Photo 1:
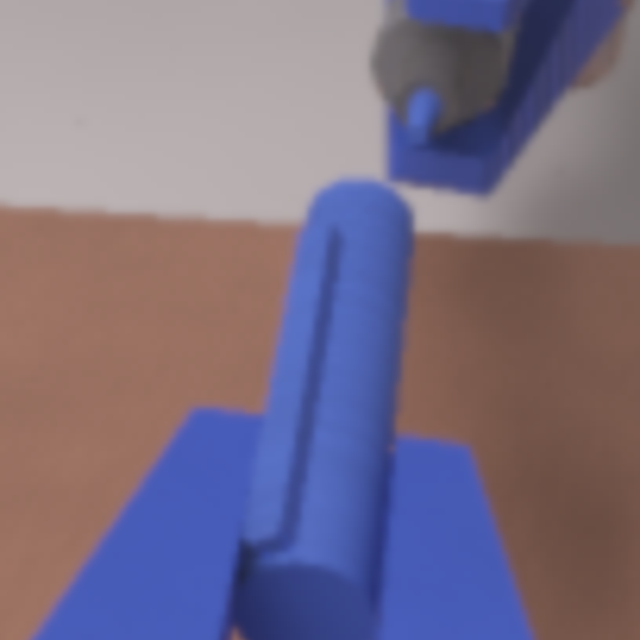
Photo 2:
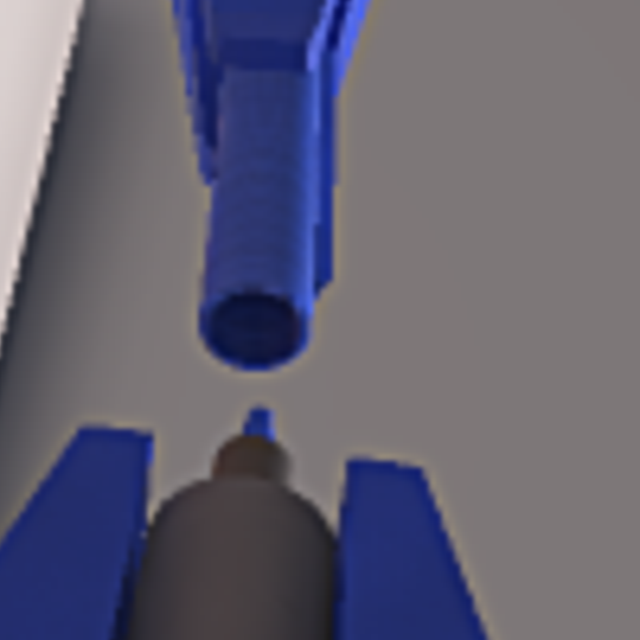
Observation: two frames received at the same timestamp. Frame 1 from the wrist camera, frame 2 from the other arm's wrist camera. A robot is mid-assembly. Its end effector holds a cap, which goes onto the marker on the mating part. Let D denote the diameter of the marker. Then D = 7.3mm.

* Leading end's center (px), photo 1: (360, 223)
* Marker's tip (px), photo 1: (417, 135)
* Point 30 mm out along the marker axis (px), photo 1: (374, 275)
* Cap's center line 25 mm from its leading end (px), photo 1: (338, 373)
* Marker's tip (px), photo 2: (259, 416)
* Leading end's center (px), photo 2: (254, 329)
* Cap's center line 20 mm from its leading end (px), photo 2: (263, 205)
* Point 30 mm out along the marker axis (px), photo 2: (285, 235)
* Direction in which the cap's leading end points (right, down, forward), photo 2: [-0.08, 0.65, -0.76]
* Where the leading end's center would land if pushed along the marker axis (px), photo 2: (237, 442)
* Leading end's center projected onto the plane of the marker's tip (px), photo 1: (386, 145)
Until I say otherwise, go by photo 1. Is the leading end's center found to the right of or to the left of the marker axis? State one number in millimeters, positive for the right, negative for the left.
-2.7
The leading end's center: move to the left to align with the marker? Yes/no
No
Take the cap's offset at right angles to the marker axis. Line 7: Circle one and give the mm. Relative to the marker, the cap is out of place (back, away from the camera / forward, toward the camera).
Back, away from the camera, 2.1 mm
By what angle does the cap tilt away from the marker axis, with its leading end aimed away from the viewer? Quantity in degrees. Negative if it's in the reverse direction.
-1.9
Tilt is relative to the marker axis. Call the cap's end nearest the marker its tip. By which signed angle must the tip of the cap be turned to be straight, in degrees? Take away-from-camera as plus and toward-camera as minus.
+1.9°
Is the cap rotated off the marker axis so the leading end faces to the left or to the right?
Left
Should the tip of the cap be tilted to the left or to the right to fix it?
The tip should be tilted to the right.
